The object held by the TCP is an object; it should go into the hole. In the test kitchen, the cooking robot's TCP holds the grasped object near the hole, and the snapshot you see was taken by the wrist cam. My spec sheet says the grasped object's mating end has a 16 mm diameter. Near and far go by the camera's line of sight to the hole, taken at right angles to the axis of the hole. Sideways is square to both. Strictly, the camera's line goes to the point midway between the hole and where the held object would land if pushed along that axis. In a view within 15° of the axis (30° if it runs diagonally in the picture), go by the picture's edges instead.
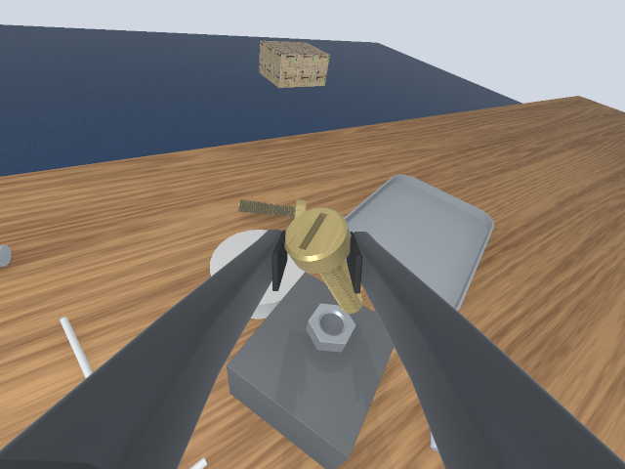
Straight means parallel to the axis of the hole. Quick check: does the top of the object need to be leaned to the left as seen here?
No.
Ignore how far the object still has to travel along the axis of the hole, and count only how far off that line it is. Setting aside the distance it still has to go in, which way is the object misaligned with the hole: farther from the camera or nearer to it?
Farther
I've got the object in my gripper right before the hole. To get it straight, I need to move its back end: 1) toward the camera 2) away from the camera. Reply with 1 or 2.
2
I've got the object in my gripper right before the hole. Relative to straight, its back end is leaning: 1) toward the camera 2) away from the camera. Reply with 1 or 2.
1
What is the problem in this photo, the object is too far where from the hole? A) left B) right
B
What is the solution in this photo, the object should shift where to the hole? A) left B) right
A
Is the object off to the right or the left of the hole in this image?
The right
